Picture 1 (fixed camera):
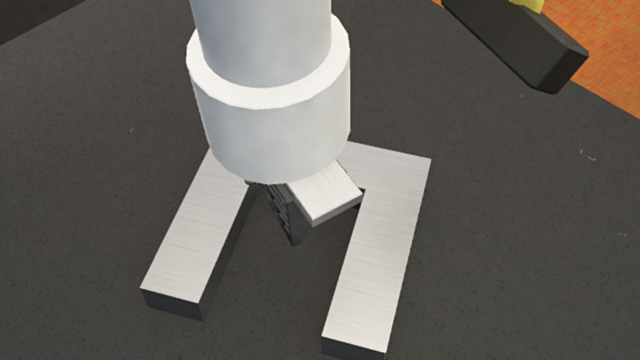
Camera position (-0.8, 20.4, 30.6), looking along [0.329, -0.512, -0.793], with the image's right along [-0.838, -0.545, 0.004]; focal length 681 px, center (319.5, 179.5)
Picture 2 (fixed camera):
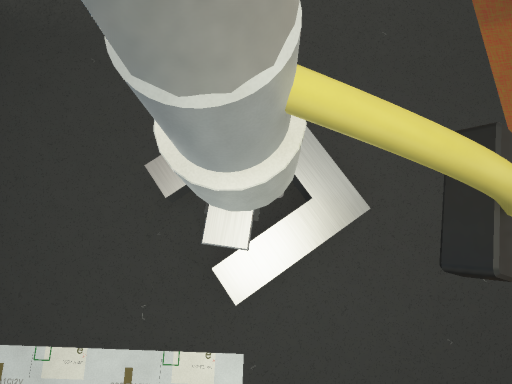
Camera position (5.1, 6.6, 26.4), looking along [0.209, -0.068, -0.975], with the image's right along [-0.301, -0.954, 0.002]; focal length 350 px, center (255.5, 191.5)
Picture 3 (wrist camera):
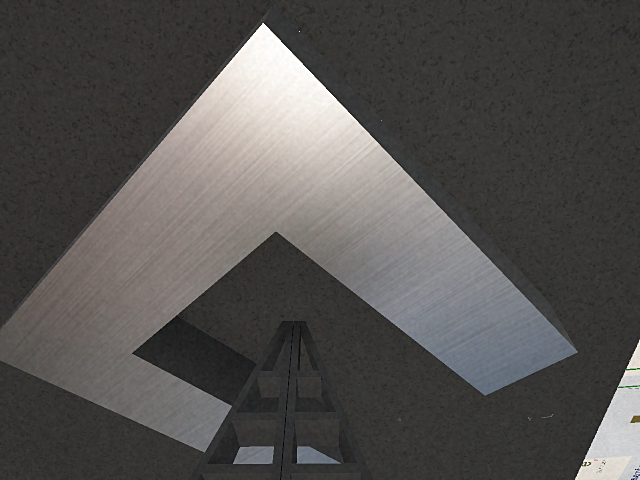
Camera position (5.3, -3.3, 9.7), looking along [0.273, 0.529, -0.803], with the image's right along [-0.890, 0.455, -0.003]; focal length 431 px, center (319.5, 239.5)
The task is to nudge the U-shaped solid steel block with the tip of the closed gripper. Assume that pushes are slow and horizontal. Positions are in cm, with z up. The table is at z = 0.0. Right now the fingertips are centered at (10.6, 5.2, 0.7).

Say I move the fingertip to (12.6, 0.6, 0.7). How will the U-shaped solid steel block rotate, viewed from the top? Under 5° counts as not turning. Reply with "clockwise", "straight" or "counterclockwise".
straight

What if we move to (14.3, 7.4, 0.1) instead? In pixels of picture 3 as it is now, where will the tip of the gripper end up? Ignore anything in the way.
(235, 381)
